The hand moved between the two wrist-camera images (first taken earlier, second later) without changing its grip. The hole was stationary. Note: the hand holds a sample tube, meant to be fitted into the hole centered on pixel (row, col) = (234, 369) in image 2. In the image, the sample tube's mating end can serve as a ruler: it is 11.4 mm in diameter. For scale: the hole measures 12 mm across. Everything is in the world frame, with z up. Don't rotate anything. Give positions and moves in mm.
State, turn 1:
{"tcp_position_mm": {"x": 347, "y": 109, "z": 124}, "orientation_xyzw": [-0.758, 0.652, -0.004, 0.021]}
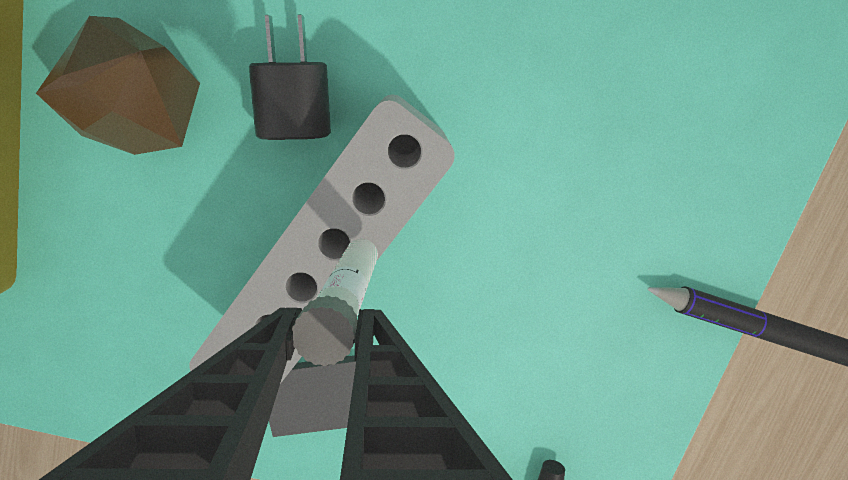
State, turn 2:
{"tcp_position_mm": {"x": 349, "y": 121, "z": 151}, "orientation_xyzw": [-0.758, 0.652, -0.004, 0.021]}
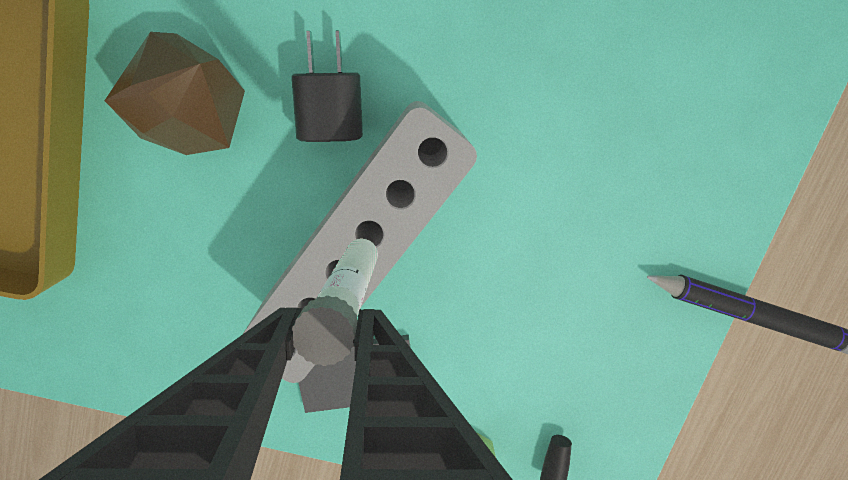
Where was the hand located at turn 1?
{"x": 347, "y": 109, "z": 124}

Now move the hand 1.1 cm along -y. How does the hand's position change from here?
{"x": 0, "y": -11, "z": 0}
